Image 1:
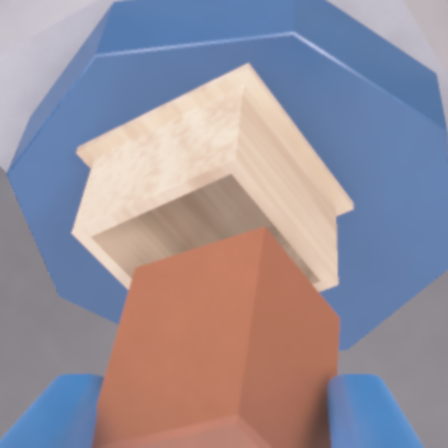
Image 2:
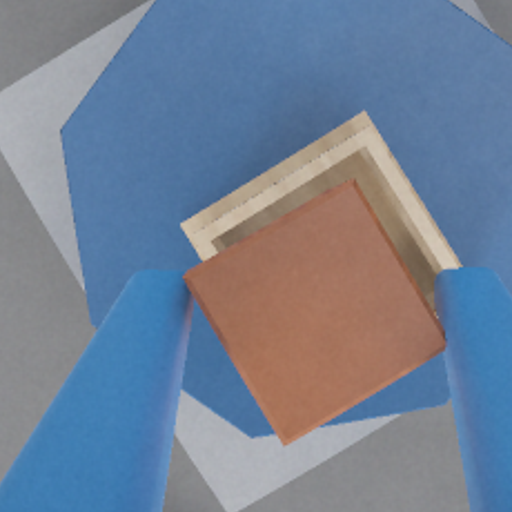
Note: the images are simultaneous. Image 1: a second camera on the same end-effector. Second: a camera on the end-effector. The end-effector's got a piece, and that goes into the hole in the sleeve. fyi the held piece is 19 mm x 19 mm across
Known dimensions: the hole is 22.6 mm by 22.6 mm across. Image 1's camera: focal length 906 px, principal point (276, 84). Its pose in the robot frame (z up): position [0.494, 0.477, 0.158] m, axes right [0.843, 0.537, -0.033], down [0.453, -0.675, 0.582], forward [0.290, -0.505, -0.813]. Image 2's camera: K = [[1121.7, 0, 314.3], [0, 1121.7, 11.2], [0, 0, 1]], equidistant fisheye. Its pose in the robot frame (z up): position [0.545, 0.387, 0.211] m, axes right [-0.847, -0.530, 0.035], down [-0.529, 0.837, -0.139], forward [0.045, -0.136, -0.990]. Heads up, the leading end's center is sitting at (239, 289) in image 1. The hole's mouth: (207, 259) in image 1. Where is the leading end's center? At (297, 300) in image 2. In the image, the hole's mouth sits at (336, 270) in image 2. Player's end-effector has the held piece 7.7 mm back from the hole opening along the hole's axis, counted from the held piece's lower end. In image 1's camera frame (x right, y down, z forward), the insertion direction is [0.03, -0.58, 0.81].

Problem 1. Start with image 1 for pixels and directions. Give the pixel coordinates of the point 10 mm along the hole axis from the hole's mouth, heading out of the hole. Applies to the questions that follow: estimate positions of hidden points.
(199, 317)

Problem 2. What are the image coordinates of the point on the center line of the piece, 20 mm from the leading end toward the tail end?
(215, 436)

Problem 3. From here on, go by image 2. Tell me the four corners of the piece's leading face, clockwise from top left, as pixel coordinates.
(193, 273), (324, 197), (400, 325), (270, 403)

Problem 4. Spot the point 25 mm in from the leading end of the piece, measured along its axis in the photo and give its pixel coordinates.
(319, 313)

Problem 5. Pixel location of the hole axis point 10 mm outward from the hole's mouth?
(340, 277)

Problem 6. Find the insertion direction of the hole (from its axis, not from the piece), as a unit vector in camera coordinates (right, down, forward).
[-0.03, 0.14, 0.99]

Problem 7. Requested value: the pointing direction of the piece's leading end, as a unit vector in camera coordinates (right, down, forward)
[-0.10, 0.21, 0.97]

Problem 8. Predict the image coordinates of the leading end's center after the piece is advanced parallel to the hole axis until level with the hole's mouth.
(296, 293)

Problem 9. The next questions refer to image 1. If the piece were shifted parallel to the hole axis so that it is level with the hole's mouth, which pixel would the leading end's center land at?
(243, 245)

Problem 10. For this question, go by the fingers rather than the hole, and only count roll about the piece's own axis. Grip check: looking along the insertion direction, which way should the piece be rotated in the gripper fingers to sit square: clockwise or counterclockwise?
Clockwise

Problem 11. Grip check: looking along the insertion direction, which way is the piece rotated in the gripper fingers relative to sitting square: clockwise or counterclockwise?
Counterclockwise

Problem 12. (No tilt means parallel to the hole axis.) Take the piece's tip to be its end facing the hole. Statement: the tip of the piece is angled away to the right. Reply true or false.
true

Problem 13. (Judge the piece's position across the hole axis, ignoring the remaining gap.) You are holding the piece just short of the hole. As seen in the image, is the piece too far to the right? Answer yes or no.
Yes

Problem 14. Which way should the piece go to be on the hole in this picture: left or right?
left

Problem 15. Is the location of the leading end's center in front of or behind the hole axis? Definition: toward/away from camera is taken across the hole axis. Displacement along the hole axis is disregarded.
In front

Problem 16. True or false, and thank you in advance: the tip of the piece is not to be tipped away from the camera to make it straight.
False

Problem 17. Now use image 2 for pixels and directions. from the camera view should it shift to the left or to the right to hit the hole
to the right

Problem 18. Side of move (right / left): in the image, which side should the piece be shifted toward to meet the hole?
Right
